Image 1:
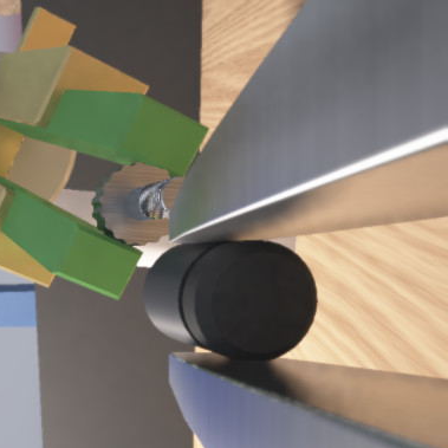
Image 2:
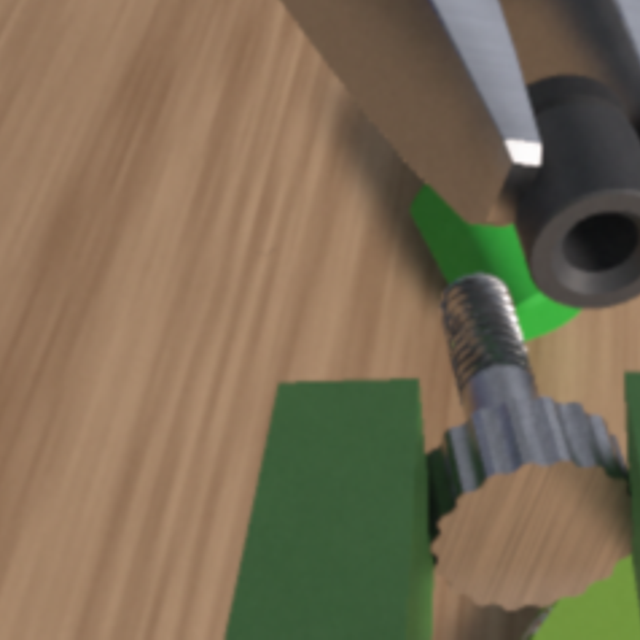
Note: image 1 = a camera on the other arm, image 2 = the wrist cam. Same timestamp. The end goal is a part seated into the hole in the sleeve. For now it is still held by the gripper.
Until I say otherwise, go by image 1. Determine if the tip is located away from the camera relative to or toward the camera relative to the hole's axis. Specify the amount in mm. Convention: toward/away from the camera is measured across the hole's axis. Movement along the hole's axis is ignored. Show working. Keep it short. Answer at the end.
Image 1: tip at (180, 196), hole at (192, 292)
Image 2: tip at (473, 300), hole at (604, 252)
Let g be the gap along the axis, d the offset away from image 1's camera, and s the offset downward in image 1
s ≈ -18.2 mm
In image 1 it looks 5.3 mm out along the axis: 0.4 g - 0.9 d - 0.16 s = 5.3
In image 2 it looks -0.2 mm out along the axis: 0.72 g + 0.53 d + 0.45 s = -0.2
Solving: g = 9.8 mm, d = 1.7 mm
Answer: 1.7 mm away

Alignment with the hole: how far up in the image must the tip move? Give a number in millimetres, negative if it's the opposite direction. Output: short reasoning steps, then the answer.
Tip at (180, 196), hole at (192, 292)
Gap along the axis ≈ 9.8 mm
Pushed straight in, it lands at (202, 191)
Its miss has a component of 100.2 px up in the image
Scale that way ≈ 5.5 px/mm
Offset = 100.2 / 5.5 = 18.2 mm
Answer: -18.2

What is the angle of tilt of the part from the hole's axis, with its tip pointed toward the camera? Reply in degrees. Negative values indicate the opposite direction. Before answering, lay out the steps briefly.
Tip at (180, 196)
20 mm back along its center line: (143, 203)
If it were straight, that would be at (144, 203)
The difference has a component of 1.1 px toward the camera
At about 4.4 px/mm, that's 1.1 / 4.4 = 0.2 mm
Its tail end leans asin(0.2 / 20) = 1° that way, so its tip points away from the camera
Answer: -1

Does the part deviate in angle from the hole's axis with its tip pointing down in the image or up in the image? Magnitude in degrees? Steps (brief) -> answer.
Tip at (180, 196)
20 mm back along its center line: (143, 203)
If it were straight, that would be at (144, 203)
The difference has a component of 0.1 px up in the image
At about 4.43 px/mm, that's 0.1 / 4.43 = 0.0 mm
Its tail end leans asin(0.0 / 20) = 0° that way
Answer: 0 degrees
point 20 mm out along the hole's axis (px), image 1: (152, 286)
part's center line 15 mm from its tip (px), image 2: (503, 413)
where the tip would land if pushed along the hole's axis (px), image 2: (456, 236)

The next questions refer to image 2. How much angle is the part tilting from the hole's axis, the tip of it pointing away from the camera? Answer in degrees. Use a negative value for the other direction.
1

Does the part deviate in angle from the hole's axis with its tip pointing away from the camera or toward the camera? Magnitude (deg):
1 degree away
